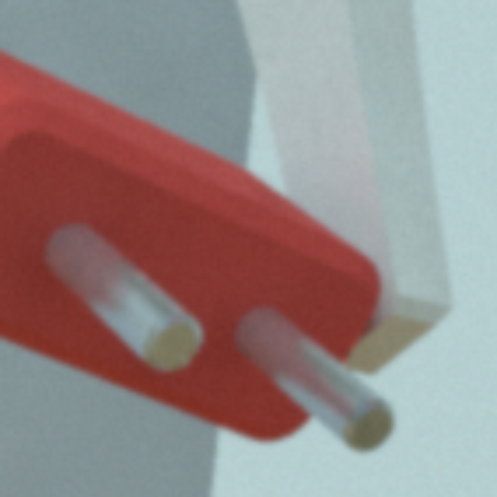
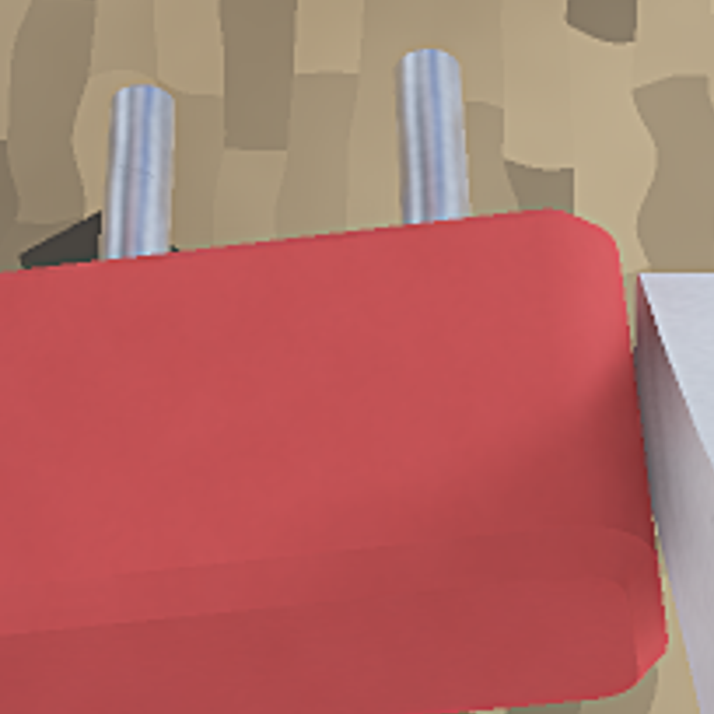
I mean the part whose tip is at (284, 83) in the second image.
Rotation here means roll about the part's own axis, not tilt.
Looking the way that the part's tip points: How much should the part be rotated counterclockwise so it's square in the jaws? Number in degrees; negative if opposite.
-9
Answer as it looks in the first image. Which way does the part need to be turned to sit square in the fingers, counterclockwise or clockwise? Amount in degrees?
Counterclockwise, 9°
